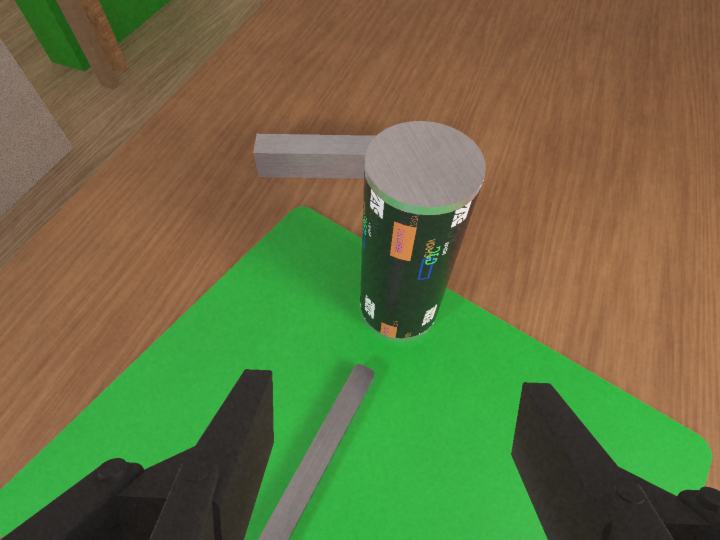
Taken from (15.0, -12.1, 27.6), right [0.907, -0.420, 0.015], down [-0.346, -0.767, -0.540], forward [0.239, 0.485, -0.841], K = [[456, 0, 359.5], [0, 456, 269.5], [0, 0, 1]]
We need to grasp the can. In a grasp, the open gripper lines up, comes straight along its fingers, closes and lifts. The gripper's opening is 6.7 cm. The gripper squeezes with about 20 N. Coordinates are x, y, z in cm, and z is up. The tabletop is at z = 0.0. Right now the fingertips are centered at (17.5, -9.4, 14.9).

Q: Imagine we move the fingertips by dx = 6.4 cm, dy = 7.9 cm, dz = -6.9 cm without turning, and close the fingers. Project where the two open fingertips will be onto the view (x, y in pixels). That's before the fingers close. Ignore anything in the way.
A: (359, 256) and (487, 262)

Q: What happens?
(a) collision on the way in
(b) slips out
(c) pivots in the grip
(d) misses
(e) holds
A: e

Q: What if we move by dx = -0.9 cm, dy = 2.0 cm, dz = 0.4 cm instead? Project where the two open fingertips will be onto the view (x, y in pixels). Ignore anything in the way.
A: (218, 351) and (453, 362)

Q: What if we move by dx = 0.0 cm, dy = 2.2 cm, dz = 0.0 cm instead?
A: (249, 342) and (474, 353)

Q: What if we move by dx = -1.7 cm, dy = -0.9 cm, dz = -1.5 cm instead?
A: (234, 476) and (470, 487)

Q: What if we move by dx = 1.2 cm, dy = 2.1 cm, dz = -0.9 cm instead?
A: (290, 342) and (500, 352)
